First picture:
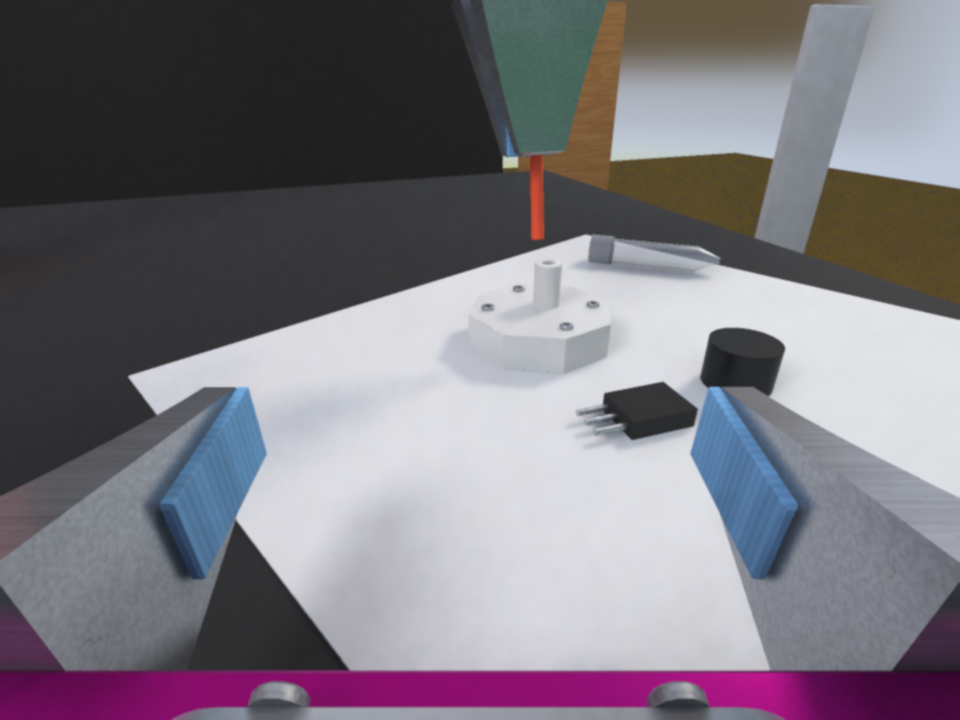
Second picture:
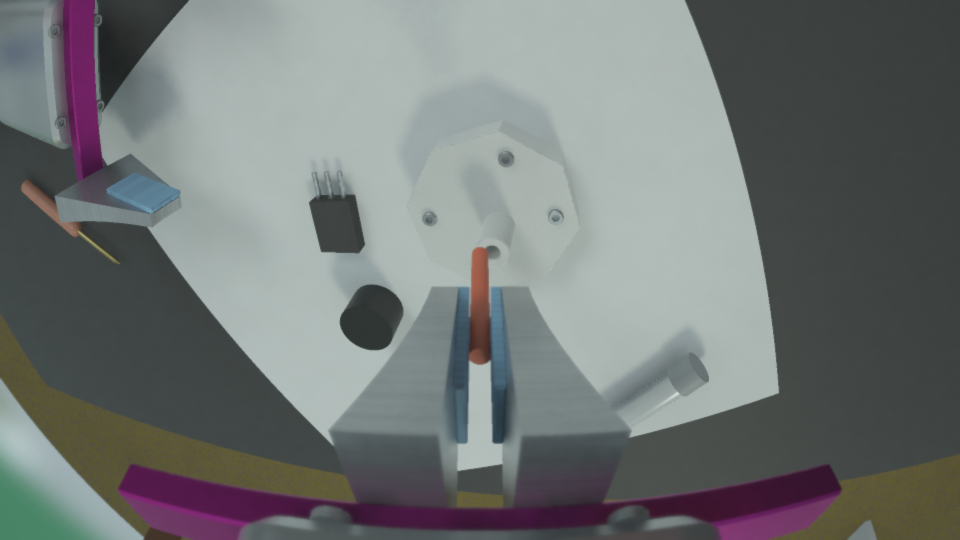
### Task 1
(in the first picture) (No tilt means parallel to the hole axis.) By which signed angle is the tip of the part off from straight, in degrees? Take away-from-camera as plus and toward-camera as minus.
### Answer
-8.3°
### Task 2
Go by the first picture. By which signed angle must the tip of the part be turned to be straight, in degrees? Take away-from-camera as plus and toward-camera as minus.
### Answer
+8.3°
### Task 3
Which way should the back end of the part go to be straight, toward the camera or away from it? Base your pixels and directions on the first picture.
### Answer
Toward the camera, by 8.3°.
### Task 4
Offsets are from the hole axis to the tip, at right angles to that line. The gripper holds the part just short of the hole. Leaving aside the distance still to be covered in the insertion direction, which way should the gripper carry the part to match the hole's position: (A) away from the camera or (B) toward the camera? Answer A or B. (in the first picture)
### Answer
A
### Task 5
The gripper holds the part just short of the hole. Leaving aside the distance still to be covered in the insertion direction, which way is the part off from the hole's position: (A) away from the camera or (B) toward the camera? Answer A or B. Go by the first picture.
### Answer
B
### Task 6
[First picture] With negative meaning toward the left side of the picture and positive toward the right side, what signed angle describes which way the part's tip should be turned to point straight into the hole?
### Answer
-4.0°
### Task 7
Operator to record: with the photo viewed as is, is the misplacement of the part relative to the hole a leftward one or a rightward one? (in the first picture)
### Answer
Leftward
